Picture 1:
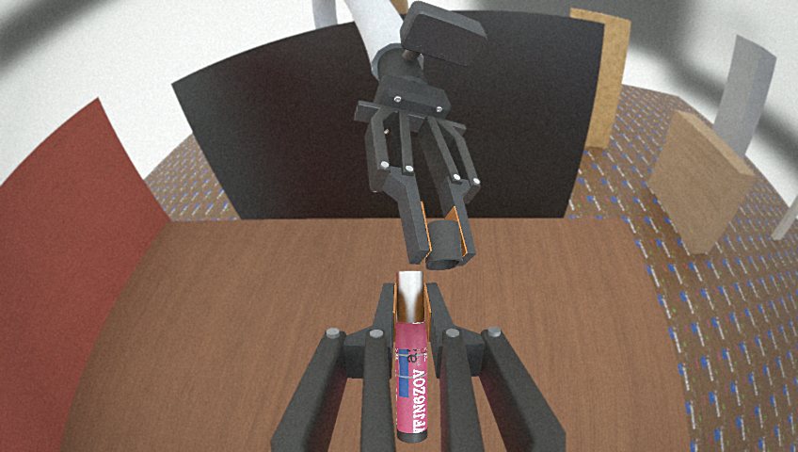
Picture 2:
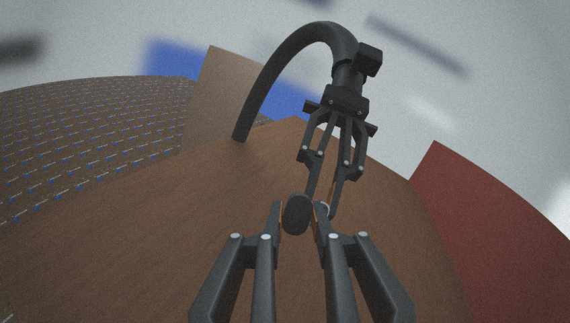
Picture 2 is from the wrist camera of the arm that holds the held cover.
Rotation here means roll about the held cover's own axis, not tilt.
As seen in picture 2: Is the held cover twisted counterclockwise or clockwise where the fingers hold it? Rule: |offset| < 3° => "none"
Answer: clockwise

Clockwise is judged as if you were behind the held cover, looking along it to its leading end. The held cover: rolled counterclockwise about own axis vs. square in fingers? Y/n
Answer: no

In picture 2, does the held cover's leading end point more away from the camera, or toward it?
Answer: away

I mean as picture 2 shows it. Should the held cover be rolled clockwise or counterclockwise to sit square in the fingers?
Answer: counterclockwise
